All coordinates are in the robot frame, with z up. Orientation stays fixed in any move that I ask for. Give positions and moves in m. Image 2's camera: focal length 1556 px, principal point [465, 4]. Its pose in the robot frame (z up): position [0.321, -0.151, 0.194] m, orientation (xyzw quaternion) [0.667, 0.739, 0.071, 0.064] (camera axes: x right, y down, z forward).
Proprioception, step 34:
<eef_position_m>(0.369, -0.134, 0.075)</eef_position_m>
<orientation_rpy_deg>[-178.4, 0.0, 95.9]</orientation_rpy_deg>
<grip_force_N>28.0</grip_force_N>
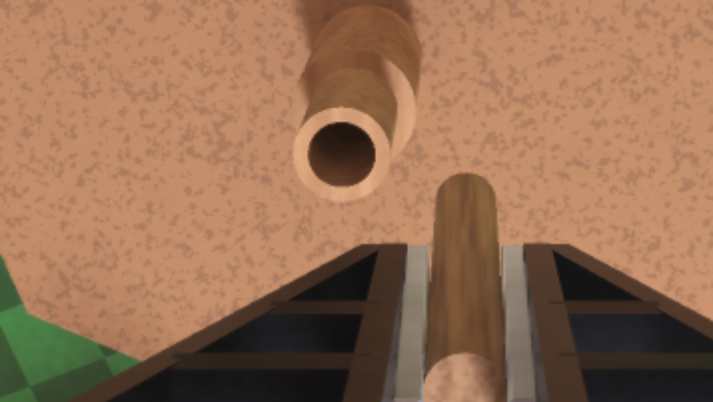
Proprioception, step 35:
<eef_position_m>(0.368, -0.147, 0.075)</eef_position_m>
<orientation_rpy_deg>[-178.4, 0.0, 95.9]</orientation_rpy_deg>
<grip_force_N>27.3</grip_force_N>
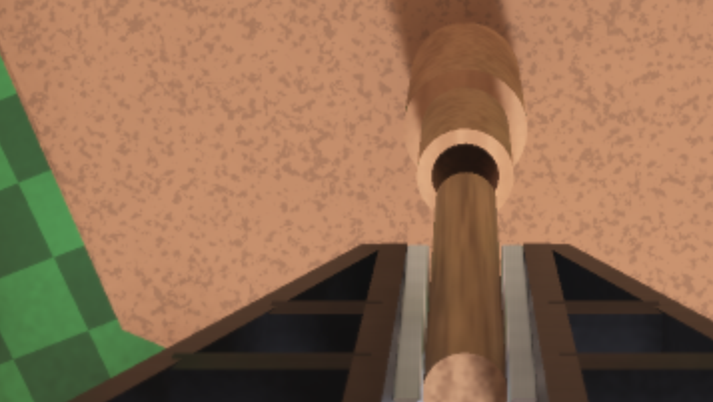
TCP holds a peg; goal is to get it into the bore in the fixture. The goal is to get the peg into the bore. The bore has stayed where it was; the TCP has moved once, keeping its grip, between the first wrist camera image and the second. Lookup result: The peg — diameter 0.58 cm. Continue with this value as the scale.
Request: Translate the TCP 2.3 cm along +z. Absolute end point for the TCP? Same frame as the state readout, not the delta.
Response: (0.368, -0.147, 0.098)
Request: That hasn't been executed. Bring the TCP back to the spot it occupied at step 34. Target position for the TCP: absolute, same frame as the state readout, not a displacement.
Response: (0.369, -0.134, 0.075)
